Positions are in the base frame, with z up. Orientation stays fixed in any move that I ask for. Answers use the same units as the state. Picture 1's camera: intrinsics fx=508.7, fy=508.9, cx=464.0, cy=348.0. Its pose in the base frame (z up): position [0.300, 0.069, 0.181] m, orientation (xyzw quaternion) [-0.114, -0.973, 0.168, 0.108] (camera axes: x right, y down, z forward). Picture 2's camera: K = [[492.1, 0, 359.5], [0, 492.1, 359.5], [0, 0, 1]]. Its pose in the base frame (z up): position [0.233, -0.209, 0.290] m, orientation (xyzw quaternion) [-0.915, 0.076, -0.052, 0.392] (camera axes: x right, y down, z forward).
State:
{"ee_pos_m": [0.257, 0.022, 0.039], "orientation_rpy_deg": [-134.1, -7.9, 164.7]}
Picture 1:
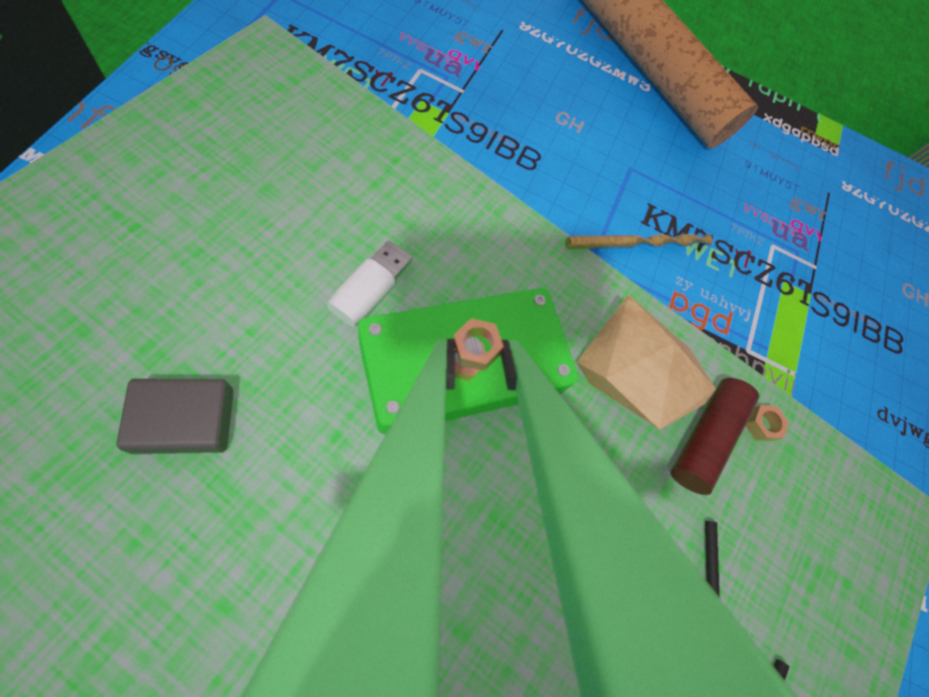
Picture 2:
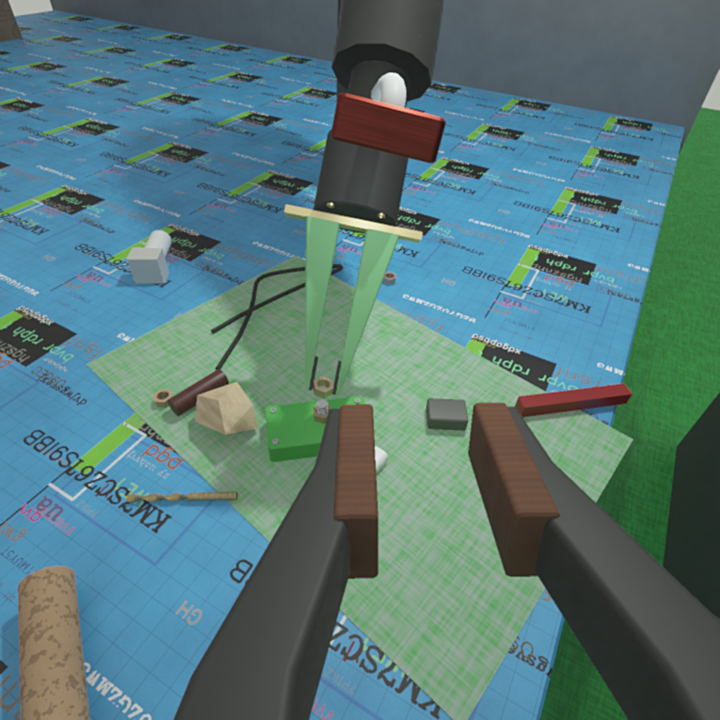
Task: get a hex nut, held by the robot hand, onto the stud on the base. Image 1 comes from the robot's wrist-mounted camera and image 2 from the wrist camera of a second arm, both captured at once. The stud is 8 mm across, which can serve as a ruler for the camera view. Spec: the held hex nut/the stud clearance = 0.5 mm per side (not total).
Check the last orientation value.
[-134.1, -7.9, 164.7]

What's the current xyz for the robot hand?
[0.257, 0.022, 0.039]

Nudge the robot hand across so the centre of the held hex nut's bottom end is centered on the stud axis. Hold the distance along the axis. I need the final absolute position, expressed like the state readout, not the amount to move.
[0.256, 0.018, 0.039]
